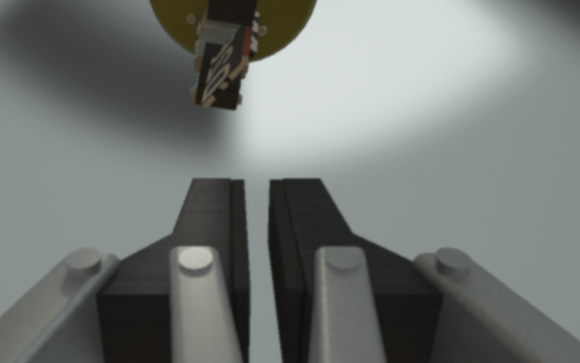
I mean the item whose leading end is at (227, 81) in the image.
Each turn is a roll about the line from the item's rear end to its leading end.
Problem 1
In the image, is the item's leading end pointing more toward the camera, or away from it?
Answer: Toward

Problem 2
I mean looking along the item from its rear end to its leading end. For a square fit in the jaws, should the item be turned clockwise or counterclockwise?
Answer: Clockwise

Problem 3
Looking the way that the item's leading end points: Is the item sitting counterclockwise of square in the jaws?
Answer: Yes
